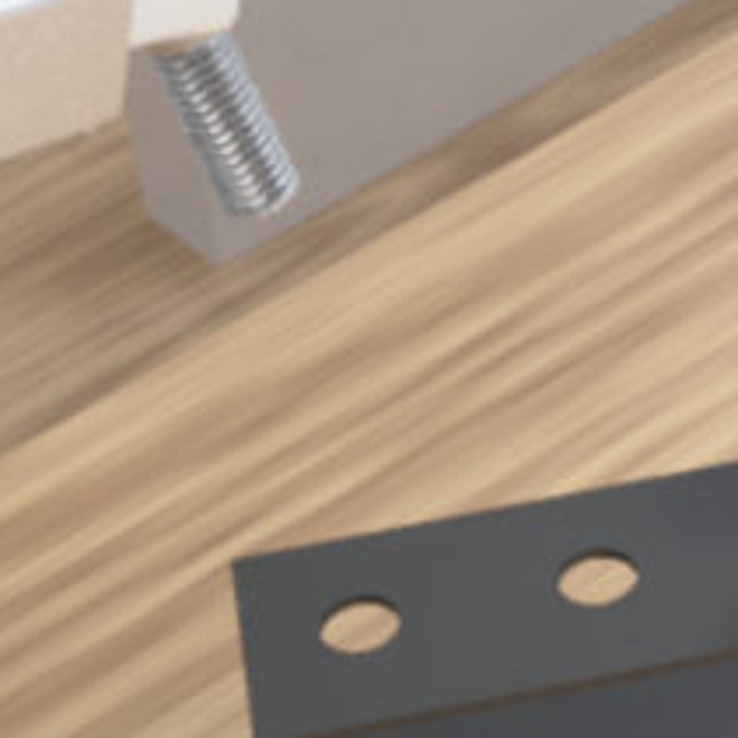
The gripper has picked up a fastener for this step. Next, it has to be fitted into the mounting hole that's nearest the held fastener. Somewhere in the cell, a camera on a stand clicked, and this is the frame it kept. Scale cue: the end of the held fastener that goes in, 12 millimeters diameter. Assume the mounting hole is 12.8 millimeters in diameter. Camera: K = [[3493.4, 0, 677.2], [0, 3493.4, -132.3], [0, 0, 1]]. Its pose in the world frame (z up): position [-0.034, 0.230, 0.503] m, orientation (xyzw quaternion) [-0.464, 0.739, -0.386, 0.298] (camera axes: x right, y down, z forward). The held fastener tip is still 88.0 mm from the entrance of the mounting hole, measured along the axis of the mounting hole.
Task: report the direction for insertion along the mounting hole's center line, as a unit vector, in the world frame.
[0.00, 0.00, -1.00]
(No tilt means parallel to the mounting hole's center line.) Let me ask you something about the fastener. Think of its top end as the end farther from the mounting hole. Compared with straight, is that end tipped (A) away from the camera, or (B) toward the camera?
A
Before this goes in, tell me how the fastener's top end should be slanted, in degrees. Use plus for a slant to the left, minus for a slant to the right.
-13°
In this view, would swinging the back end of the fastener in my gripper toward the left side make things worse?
Yes
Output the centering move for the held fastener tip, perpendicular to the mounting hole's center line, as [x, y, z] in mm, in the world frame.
[2.7, -3.7, 0.0]
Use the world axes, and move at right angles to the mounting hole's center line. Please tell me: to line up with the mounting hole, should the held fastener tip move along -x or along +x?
+x
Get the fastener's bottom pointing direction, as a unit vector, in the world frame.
[-0.14, -0.20, -0.97]
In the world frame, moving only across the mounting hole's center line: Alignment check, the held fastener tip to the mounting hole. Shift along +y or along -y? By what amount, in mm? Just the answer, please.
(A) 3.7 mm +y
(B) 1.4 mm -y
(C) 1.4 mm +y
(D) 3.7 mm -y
D
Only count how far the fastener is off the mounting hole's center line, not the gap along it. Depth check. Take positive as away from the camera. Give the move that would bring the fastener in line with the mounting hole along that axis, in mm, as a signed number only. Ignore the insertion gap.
+3.4
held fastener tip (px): [262, 197]
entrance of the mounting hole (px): [359, 622]
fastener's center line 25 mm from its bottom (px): [197, 58]
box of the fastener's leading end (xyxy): [225, 172, 299, 221]
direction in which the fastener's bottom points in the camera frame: [0.32, 0.83, 0.45]
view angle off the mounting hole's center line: 47°
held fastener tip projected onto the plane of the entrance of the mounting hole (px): [342, 641]
